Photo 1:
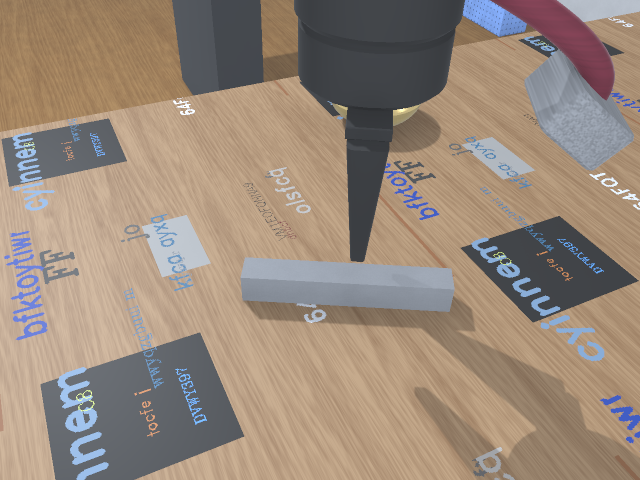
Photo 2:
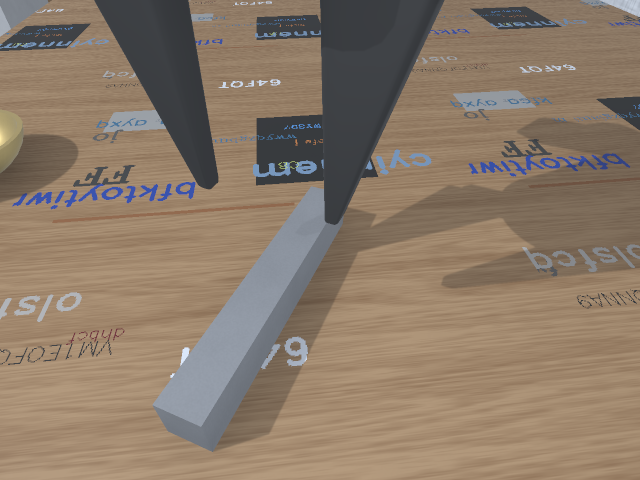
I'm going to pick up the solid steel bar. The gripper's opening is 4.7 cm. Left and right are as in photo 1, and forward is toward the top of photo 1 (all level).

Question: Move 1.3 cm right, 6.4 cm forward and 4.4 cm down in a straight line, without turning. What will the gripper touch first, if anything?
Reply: Nothing
